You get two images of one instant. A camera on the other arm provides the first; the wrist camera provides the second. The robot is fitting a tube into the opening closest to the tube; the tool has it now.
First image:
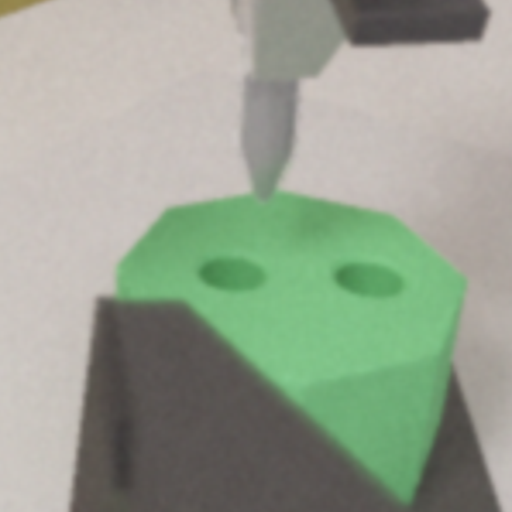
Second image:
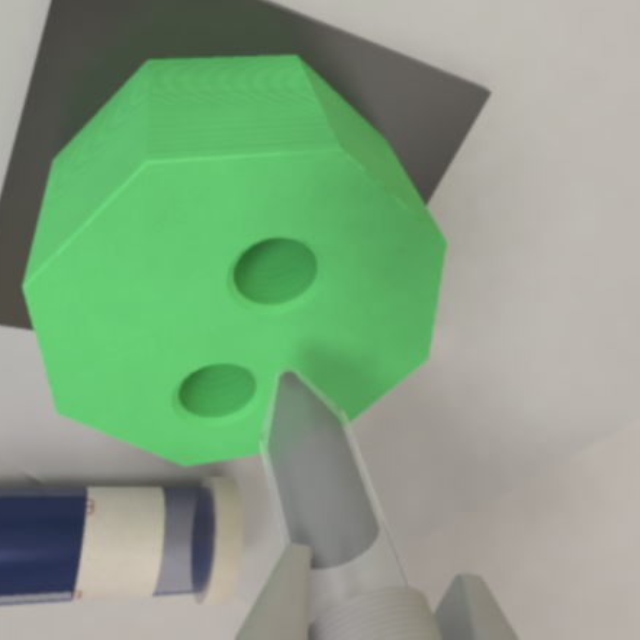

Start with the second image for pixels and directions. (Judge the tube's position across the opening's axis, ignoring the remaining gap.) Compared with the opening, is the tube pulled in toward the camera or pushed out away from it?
Pushed out

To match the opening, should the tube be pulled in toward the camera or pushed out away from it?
Pulled in

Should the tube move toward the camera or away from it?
toward

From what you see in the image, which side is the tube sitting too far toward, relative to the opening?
The left

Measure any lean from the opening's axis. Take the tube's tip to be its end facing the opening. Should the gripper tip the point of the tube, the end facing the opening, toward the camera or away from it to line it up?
Away from it

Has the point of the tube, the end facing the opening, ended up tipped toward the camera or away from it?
Toward the camera

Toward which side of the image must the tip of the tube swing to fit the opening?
Right
